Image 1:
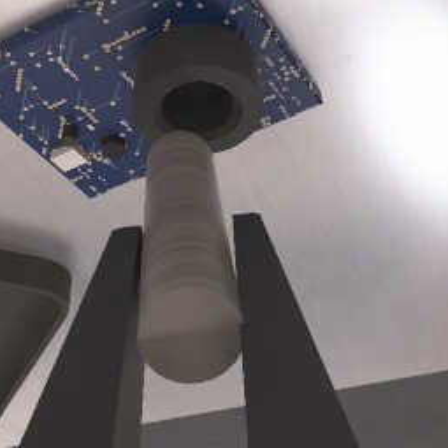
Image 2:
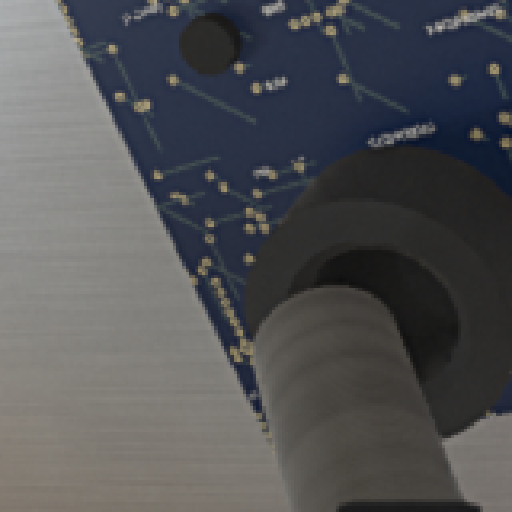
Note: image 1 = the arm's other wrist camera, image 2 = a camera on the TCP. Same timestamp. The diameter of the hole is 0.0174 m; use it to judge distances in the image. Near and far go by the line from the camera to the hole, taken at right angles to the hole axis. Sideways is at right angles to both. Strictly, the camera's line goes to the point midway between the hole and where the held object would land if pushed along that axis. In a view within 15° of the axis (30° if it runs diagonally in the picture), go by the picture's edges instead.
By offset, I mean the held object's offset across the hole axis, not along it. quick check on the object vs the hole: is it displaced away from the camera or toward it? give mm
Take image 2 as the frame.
toward the camera, 3.6 mm
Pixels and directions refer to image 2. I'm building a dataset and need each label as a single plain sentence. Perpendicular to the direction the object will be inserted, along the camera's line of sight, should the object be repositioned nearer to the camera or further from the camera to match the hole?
It should be repositioned further from the camera.
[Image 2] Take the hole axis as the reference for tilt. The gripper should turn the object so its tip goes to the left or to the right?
So the tip goes to the right.
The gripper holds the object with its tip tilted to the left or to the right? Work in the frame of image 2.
The tip is tilted to the left.
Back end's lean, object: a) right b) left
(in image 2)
a
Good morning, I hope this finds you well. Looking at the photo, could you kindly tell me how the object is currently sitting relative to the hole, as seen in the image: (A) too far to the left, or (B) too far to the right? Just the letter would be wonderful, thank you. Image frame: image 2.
A
